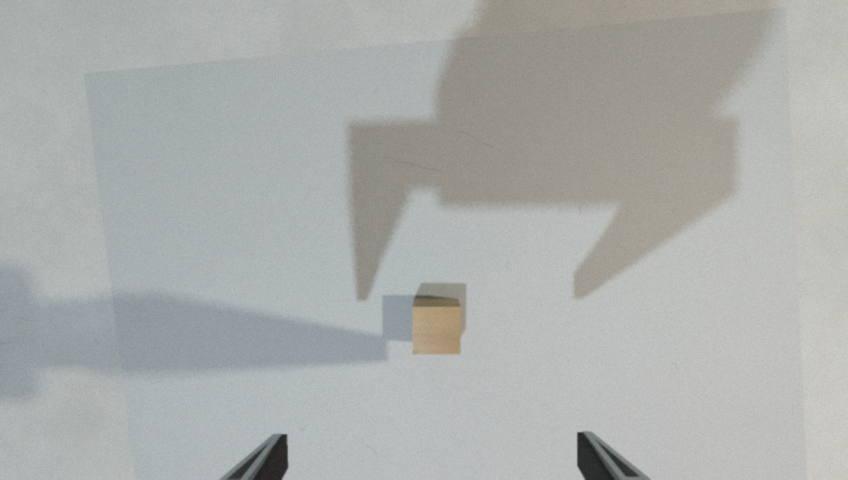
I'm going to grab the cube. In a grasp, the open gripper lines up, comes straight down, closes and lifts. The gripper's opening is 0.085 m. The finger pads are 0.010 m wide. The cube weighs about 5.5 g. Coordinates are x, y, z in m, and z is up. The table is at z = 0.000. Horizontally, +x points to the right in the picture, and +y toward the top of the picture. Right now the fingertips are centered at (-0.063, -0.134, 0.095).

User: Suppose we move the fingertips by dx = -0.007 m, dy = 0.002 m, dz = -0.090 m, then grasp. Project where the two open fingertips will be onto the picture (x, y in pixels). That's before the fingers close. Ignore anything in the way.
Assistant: (323, 358) and (507, 356)

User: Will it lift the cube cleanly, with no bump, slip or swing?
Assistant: No.
